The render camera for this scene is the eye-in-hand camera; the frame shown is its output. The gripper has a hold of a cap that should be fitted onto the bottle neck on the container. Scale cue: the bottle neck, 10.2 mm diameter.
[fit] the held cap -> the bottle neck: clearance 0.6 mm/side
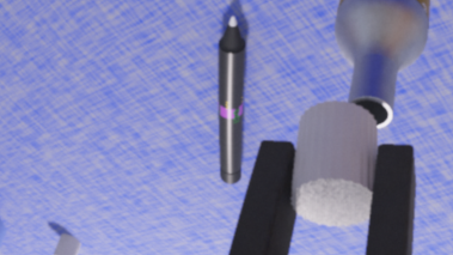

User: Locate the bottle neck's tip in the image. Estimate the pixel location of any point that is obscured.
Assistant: (369, 113)
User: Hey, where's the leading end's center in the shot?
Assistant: (338, 127)
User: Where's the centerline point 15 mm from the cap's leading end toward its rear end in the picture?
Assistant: (335, 185)
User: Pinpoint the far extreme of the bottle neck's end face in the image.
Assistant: (366, 128)
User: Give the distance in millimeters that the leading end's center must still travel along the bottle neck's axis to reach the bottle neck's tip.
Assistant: 4.0 mm
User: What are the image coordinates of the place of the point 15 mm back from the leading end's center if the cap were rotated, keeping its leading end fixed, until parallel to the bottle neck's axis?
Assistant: (328, 184)
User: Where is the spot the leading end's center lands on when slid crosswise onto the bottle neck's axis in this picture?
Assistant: (367, 127)
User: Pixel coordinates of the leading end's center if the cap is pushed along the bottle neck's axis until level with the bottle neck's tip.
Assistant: (340, 113)
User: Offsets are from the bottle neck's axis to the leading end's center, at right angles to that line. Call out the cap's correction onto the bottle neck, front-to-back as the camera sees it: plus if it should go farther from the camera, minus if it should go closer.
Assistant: -1.5 mm
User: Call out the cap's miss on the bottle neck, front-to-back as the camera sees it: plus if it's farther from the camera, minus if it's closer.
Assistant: +1.5 mm
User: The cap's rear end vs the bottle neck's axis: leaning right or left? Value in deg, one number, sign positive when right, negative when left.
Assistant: 5
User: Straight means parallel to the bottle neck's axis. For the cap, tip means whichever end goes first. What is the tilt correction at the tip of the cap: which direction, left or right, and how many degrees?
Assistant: Right, 5°
